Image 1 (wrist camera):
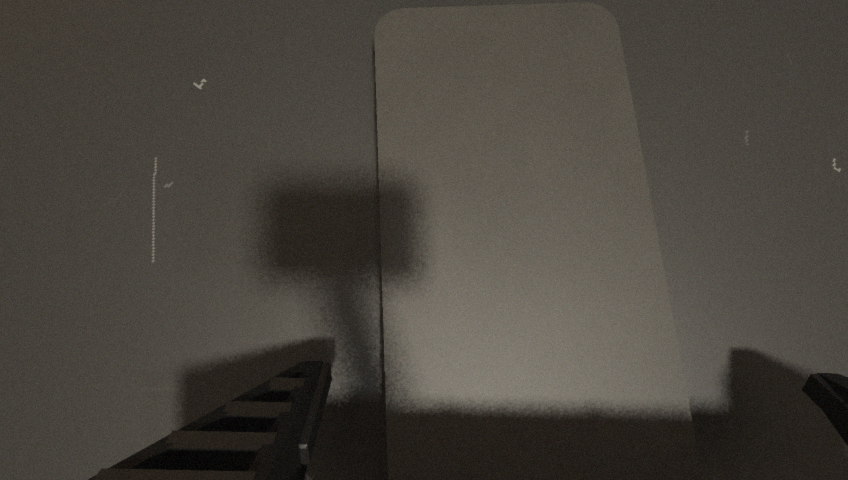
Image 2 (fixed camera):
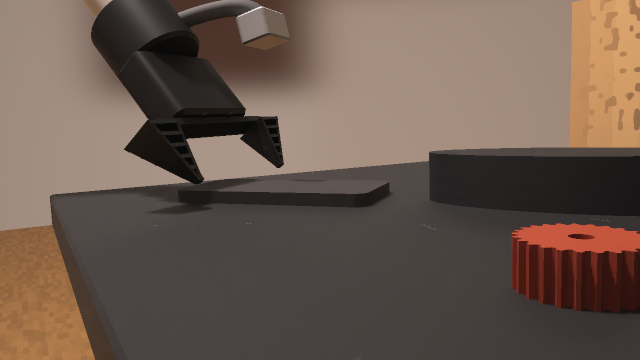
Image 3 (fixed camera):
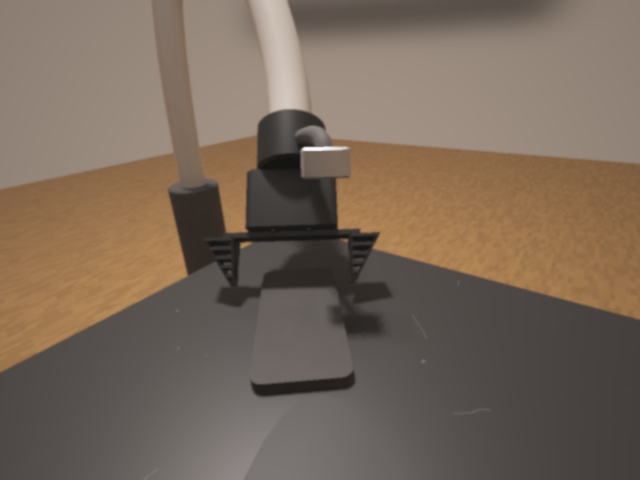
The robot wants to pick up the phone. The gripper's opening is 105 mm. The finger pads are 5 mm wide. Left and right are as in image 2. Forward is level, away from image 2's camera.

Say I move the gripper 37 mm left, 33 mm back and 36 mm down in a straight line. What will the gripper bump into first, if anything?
The phone
